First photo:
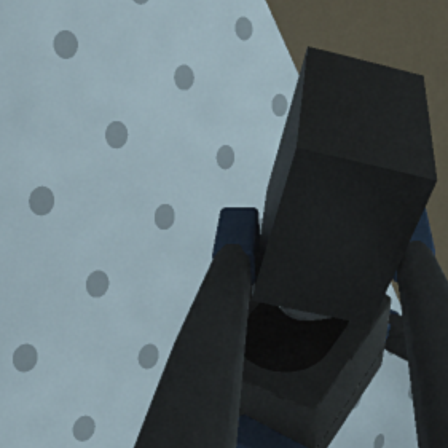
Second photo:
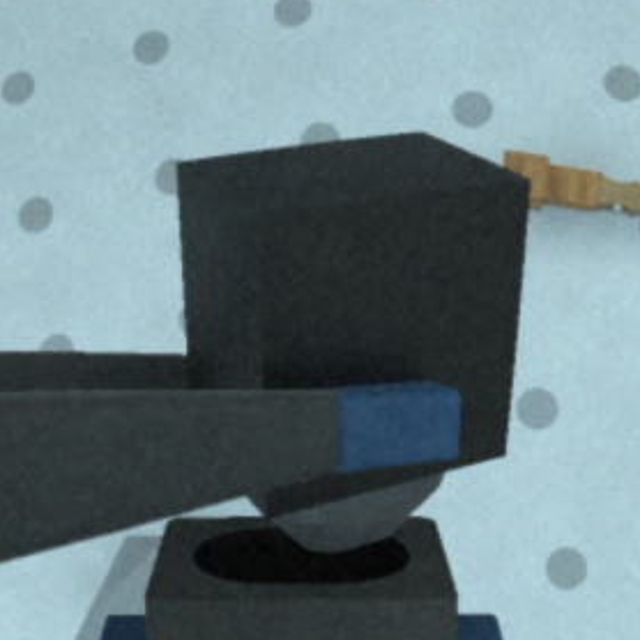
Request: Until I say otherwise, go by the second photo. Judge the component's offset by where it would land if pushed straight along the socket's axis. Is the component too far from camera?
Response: Yes

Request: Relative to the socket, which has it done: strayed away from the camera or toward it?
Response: away

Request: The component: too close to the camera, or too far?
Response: Too far

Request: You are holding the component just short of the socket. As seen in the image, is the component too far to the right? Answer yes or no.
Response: Yes

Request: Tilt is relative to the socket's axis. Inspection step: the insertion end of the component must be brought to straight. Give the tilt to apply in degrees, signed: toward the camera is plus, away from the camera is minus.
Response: 13°

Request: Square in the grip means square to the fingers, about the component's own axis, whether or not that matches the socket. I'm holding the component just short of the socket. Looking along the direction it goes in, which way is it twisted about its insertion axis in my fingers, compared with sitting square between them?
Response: Clockwise

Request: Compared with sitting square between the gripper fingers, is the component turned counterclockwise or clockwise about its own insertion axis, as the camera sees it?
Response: Clockwise

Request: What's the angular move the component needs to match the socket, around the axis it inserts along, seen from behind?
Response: 26 degrees clockwise

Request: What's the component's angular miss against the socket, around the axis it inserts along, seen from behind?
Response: 26 degrees counterclockwise

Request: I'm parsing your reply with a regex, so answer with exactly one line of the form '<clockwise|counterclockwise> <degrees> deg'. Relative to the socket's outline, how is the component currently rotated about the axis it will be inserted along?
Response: counterclockwise 26 deg
